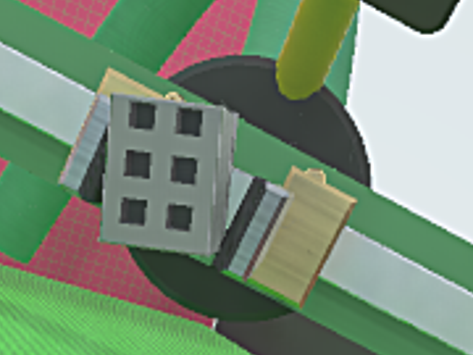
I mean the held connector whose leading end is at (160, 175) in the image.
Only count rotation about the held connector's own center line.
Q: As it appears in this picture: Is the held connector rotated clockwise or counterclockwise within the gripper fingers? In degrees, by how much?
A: 20 degrees counterclockwise
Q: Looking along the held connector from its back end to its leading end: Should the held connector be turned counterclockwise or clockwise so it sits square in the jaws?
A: Counterclockwise
